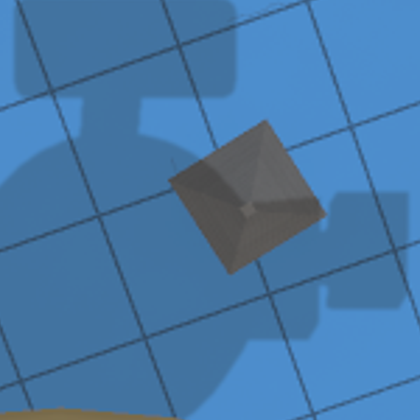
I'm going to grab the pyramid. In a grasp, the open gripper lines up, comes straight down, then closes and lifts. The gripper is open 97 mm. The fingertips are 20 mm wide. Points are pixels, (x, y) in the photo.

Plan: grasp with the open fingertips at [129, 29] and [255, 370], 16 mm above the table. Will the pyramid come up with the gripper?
No.
